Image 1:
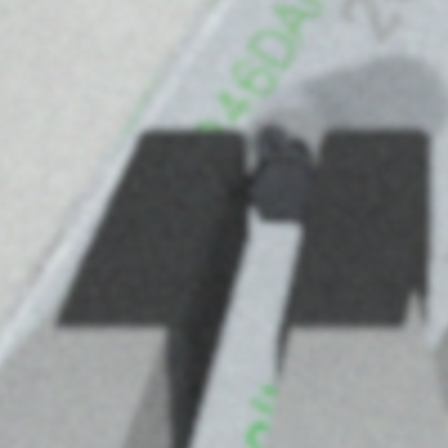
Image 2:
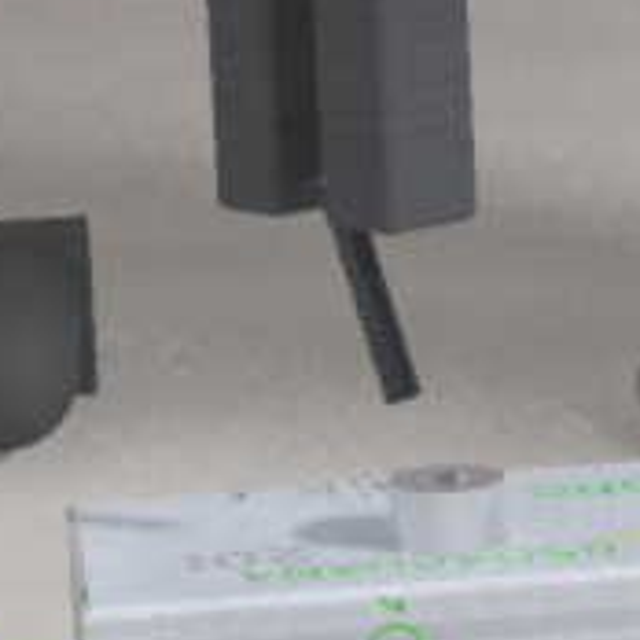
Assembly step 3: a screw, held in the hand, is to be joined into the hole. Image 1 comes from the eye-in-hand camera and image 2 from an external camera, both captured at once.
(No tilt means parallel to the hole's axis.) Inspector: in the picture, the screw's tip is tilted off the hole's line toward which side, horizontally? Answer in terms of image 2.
Right
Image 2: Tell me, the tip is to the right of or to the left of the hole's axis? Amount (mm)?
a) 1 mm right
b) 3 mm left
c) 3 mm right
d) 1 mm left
b
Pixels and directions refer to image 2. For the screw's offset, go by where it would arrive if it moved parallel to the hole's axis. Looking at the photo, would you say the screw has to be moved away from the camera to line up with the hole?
Yes
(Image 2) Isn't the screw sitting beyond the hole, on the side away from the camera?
No
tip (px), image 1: (271, 141)
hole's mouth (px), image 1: (291, 157)
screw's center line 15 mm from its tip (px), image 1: (281, 182)
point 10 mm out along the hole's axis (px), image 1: (278, 208)
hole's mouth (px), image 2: (446, 478)
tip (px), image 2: (403, 397)
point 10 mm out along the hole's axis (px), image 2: (440, 349)
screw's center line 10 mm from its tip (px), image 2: (363, 271)
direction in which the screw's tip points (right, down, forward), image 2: [0.30, 0.94, 0.14]
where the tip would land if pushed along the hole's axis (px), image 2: (408, 491)
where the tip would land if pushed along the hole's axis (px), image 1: (281, 107)
